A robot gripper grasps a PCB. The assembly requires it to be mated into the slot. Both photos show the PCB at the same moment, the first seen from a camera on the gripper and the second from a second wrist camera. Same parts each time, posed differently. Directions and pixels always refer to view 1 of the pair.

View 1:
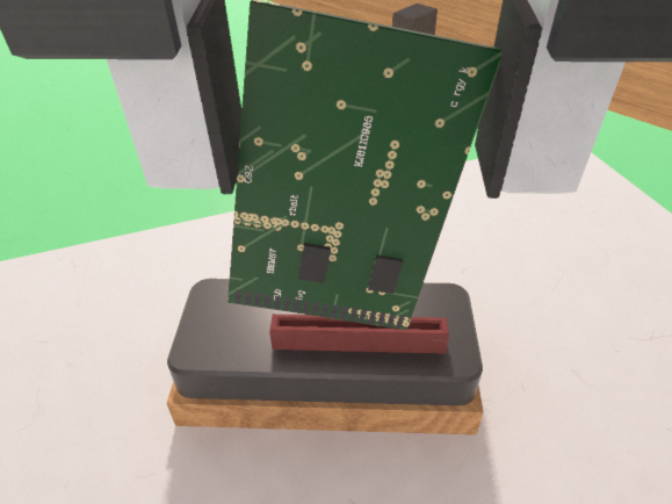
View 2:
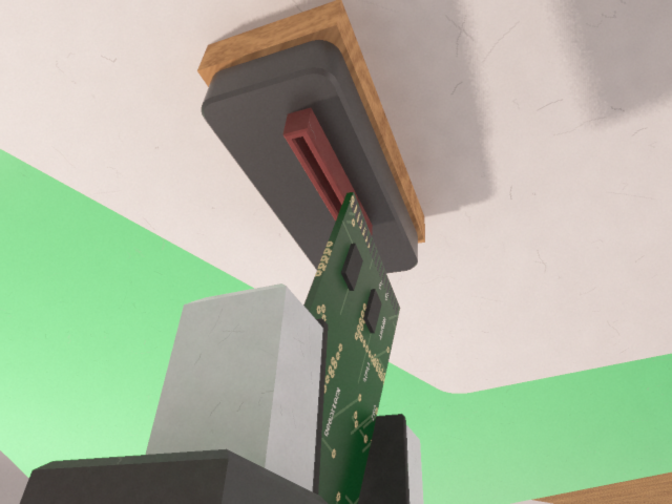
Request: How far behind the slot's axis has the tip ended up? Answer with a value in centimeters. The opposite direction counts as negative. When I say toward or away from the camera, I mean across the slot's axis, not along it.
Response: -0.85
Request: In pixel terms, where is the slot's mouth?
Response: (358, 323)
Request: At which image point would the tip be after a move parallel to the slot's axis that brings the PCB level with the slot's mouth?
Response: (320, 352)

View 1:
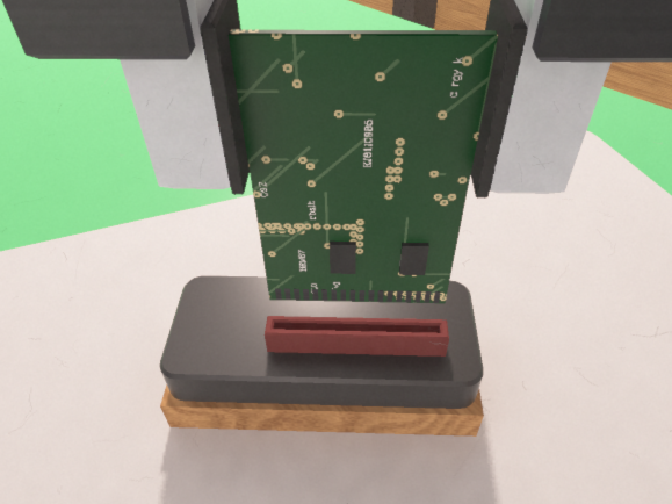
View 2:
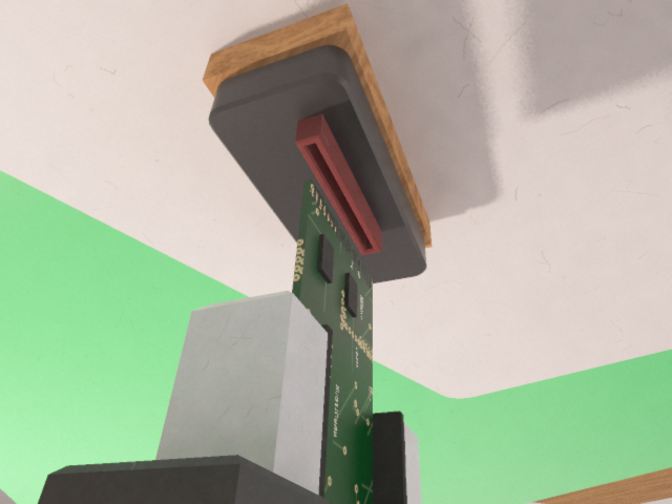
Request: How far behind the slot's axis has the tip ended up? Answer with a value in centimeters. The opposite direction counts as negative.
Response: 0.00
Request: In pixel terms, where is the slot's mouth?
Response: (356, 326)
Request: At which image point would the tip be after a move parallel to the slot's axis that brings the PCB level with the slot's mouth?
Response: (356, 326)

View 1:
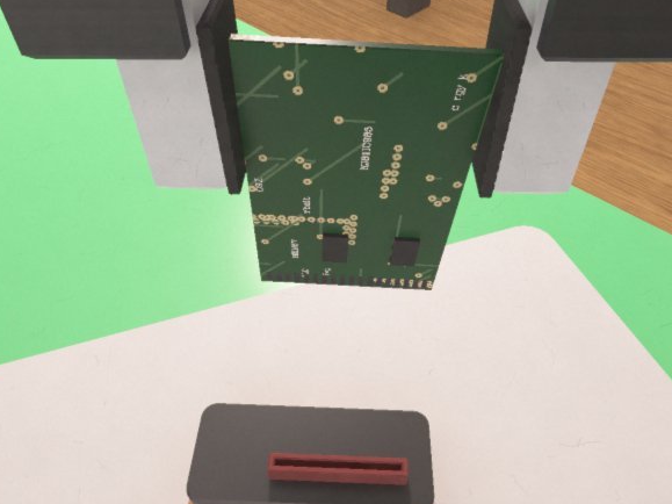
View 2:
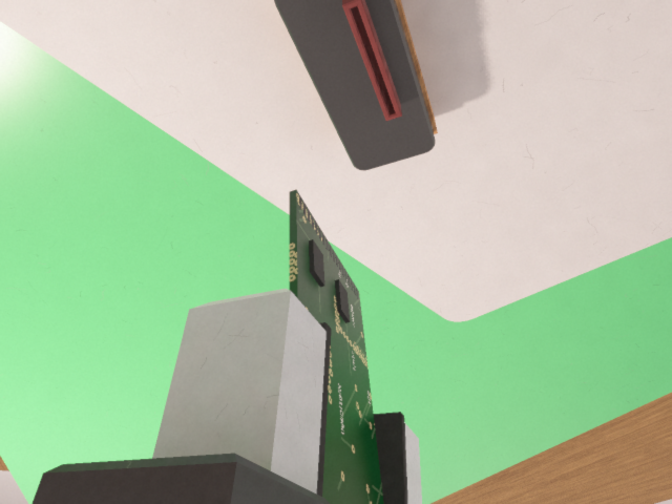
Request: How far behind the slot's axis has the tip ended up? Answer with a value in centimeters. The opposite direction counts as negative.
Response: 1.49
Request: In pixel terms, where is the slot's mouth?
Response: (338, 464)
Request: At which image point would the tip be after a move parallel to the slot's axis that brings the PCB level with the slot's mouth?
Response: (342, 418)

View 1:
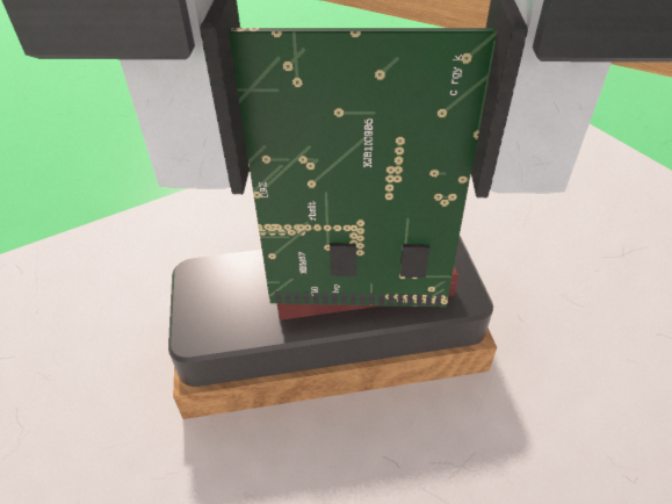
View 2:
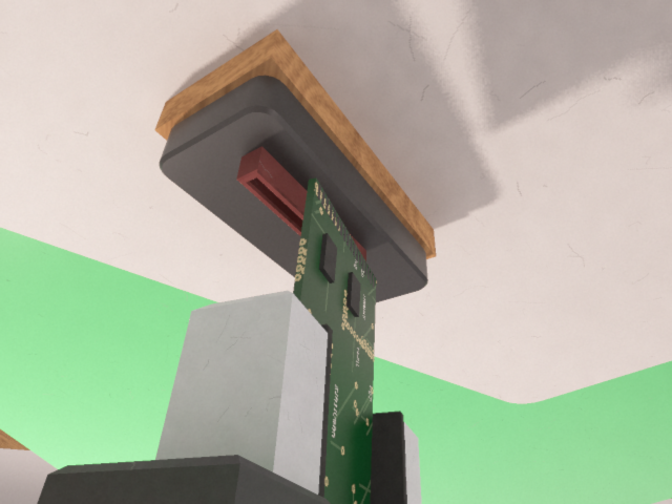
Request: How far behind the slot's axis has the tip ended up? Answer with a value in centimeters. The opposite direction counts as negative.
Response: -0.87
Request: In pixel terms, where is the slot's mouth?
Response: (366, 278)
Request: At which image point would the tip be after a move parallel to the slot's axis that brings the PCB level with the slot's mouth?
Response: (357, 307)

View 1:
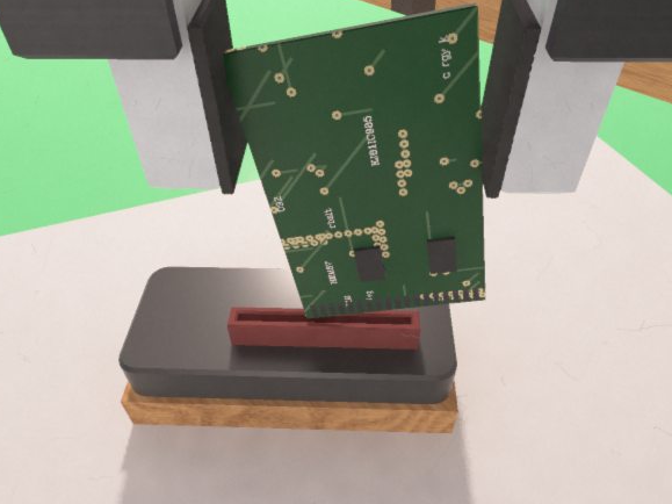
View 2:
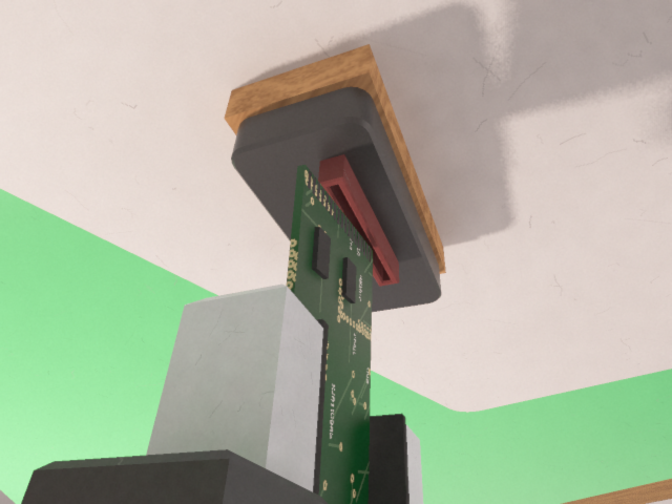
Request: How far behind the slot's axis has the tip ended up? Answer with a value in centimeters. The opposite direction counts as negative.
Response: -0.01
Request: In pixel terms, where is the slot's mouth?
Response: (323, 317)
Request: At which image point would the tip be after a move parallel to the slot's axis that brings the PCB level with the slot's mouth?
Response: (392, 319)

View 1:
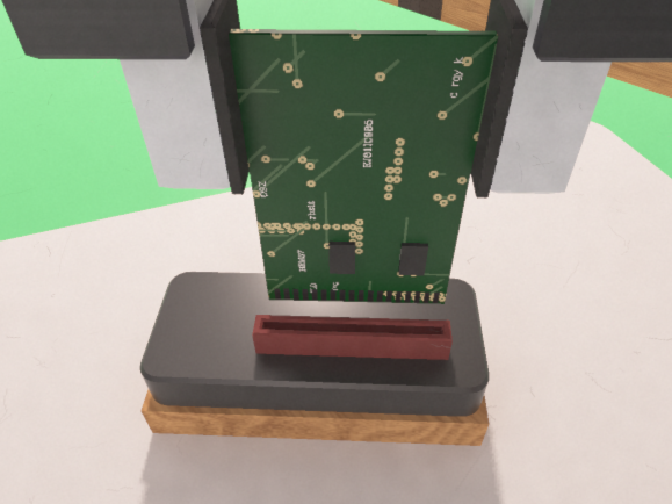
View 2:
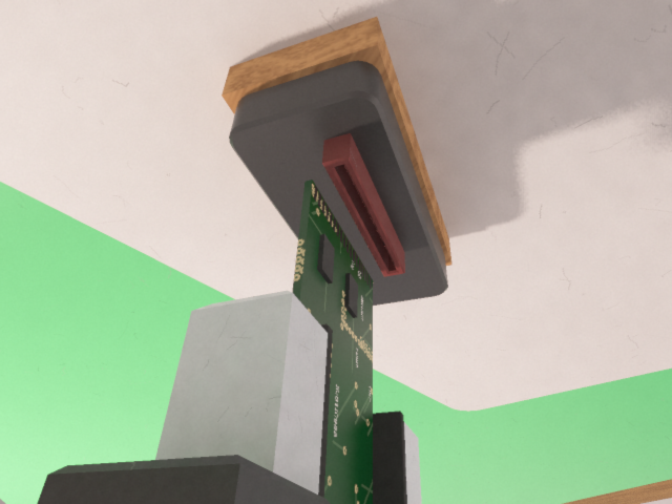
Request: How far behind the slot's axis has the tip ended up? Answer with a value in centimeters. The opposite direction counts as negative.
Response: 0.59
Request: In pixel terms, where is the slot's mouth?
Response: (351, 326)
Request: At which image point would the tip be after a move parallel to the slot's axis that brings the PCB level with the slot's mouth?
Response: (356, 305)
